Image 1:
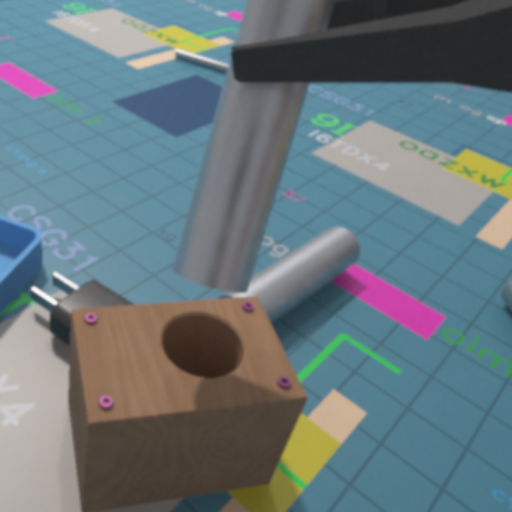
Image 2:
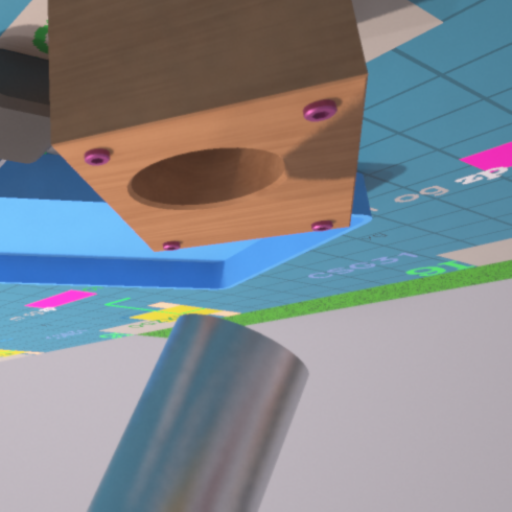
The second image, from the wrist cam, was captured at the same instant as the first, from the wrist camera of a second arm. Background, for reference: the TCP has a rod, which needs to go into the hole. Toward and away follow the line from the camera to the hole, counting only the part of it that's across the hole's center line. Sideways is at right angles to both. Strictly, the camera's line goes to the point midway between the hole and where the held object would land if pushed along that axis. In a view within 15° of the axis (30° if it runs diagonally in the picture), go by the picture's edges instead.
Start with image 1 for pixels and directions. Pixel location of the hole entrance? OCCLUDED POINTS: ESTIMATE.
(203, 343)
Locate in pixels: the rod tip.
(209, 279)
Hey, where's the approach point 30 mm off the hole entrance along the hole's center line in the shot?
(221, 270)
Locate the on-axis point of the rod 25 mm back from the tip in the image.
(235, 191)
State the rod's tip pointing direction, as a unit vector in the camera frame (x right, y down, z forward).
[-0.26, 0.95, 0.15]
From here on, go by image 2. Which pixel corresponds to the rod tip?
(239, 348)
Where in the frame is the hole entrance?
(205, 182)
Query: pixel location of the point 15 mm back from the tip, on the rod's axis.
(203, 432)
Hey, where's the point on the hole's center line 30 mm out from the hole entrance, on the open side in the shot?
(226, 356)
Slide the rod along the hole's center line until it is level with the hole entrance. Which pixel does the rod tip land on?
(219, 188)
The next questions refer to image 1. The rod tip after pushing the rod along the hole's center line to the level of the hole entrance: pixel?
(193, 348)
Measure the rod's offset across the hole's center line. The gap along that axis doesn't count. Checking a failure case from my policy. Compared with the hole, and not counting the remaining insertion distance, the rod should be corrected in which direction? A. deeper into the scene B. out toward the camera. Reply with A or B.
A
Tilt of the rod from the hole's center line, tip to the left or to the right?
left
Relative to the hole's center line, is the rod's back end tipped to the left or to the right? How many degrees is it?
3° right
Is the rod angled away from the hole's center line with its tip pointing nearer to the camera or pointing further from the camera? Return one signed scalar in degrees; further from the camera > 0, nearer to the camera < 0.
-30
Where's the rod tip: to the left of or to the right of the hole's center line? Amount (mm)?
3 mm left
